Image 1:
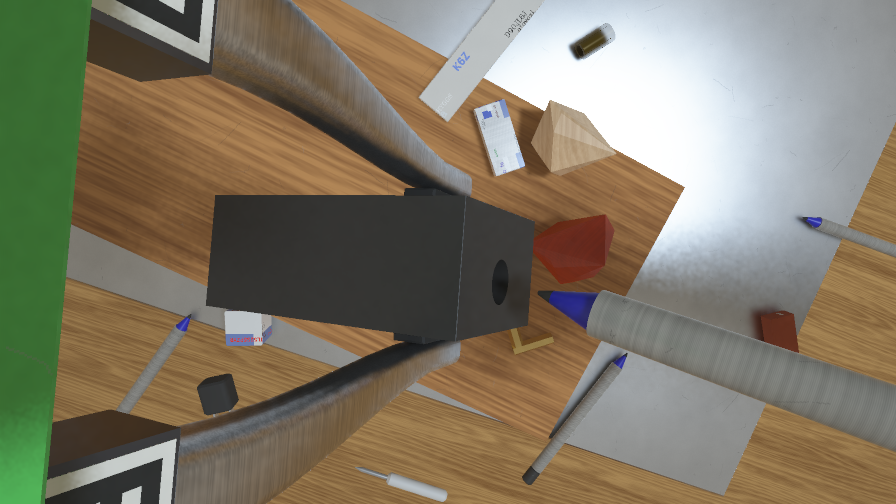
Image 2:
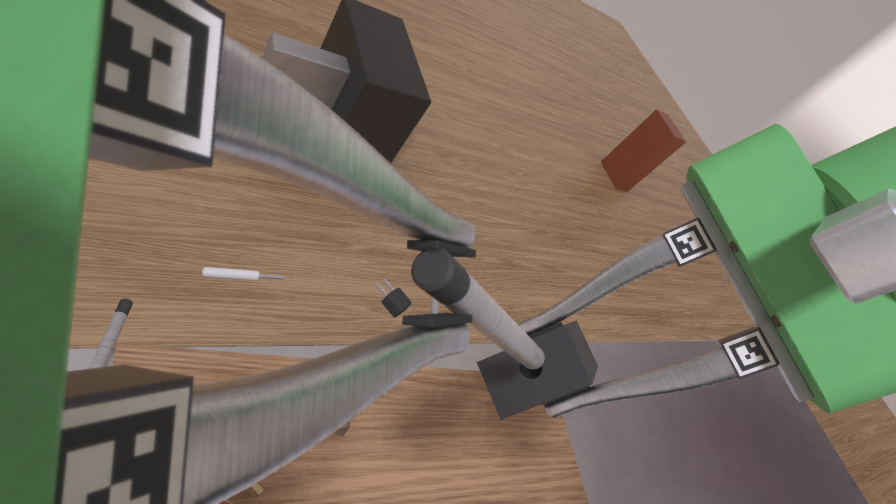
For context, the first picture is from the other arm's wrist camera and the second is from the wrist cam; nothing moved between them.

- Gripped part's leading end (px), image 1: (538, 292)
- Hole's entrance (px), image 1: (500, 282)
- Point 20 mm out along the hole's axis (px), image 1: (582, 289)
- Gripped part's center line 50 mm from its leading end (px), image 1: (797, 383)
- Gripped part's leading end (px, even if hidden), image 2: (537, 362)
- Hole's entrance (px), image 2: (531, 367)
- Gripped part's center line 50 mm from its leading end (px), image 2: (515, 342)
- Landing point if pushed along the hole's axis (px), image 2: (541, 359)
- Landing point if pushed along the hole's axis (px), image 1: (490, 288)
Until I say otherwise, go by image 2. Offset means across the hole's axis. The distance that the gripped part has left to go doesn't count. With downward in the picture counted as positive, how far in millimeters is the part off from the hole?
-4 mm
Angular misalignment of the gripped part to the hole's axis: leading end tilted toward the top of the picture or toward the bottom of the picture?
Down
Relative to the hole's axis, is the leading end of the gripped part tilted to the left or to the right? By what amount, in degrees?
Right, 1°
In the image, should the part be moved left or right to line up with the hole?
Left
